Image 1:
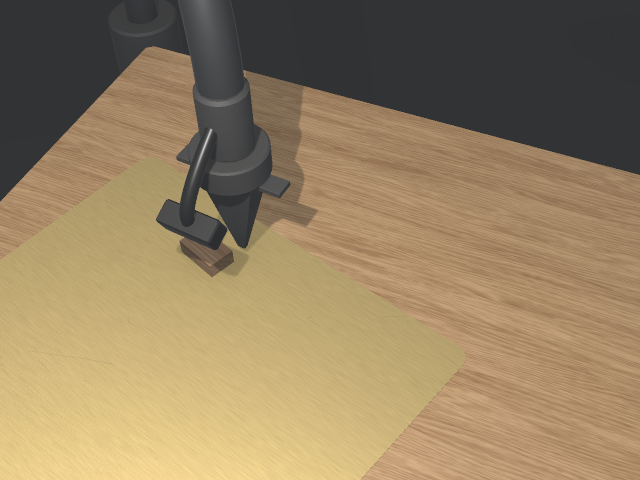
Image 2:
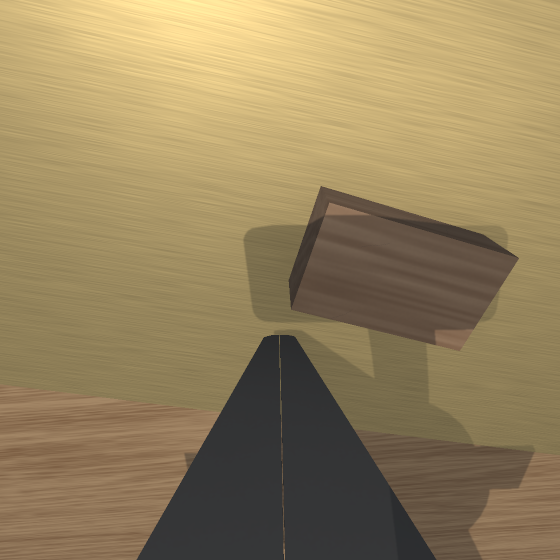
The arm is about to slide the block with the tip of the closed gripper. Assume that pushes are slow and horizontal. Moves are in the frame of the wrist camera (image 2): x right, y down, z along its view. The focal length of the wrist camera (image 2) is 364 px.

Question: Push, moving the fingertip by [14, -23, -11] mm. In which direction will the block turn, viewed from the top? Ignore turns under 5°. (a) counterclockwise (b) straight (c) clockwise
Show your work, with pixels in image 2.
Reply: The push goes from [279, 340] to [333, 258].
In image 2, it goes mostly up.
The center of mass is at [391, 270]. Projected to the push's height, it's at [394, 274].
The push's line passes left of the center of mass.
Pushing up, left of the center of mass, turns it clockwise.
Answer: c

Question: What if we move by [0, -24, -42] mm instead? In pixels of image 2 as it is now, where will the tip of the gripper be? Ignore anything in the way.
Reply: [279, 243]
